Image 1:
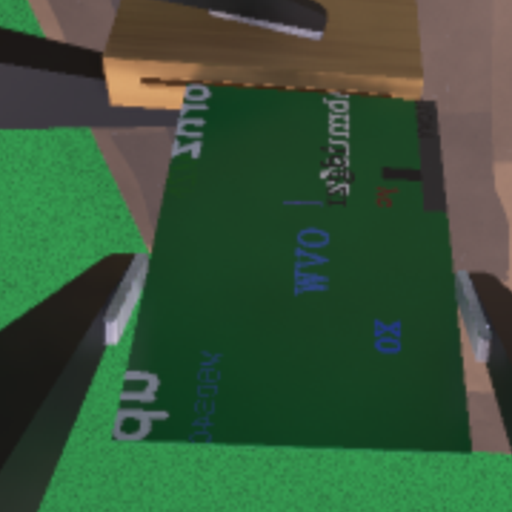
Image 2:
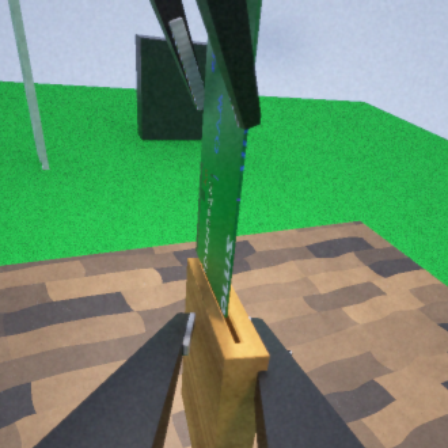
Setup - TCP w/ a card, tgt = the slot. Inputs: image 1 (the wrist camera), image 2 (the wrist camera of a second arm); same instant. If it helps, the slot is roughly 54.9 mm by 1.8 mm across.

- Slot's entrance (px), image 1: [267, 90]
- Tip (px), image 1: [312, 93]
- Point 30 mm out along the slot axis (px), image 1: [257, 185]
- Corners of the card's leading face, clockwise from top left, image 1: [193, 83], [429, 99], [429, 103], [193, 87]
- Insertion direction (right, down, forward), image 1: [-0.01, -0.77, 0.64]
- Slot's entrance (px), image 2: [218, 296]
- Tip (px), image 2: [208, 279]
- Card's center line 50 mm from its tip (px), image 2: [221, 119]
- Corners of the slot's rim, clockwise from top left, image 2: [201, 264], [206, 264], [241, 340], [234, 340]
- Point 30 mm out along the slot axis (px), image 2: [226, 205]
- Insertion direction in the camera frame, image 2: [-0.12, 0.85, 0.51]
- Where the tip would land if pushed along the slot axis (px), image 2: [208, 283]
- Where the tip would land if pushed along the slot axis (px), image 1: [312, 88]
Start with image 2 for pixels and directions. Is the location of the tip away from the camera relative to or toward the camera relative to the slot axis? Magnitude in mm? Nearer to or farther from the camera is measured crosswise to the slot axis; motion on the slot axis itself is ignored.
Away, 9 mm
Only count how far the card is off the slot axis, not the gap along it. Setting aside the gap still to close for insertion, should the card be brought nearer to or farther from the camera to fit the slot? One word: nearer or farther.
nearer
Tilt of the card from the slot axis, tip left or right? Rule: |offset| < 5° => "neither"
neither
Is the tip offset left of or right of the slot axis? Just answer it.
Left
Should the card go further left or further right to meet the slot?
right
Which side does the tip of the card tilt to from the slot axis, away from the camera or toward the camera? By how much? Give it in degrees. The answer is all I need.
0°
